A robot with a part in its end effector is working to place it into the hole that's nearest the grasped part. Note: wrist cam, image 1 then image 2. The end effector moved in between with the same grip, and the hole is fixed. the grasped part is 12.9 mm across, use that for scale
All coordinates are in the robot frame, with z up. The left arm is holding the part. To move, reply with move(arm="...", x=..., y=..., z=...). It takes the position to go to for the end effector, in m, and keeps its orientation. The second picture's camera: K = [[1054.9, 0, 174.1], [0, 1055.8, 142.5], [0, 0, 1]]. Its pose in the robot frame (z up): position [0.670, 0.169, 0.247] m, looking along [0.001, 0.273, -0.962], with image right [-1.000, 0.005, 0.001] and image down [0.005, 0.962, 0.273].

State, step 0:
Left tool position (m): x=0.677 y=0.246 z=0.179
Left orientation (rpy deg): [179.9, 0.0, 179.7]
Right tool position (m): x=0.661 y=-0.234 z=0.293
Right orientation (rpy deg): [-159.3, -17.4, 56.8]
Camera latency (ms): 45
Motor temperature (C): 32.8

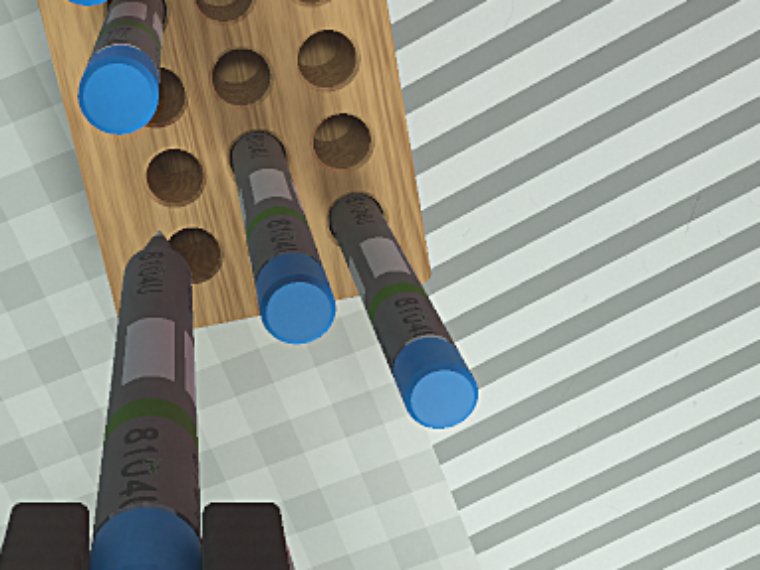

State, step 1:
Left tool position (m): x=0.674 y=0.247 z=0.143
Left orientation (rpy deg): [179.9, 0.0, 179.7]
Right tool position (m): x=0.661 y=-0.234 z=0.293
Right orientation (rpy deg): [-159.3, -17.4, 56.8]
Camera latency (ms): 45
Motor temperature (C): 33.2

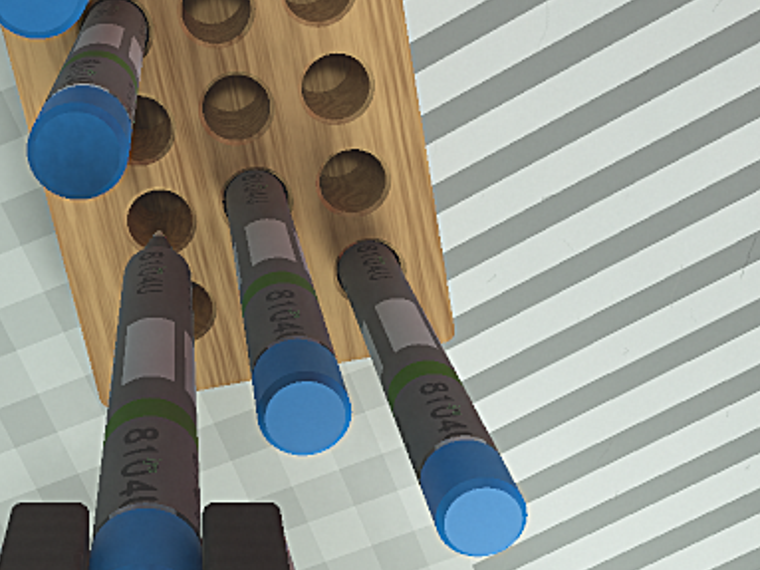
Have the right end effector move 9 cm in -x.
move(arm="right", x=0.571, y=-0.234, z=0.293)
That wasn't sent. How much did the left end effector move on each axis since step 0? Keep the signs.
x=-0.003 y=0.001 z=-0.036
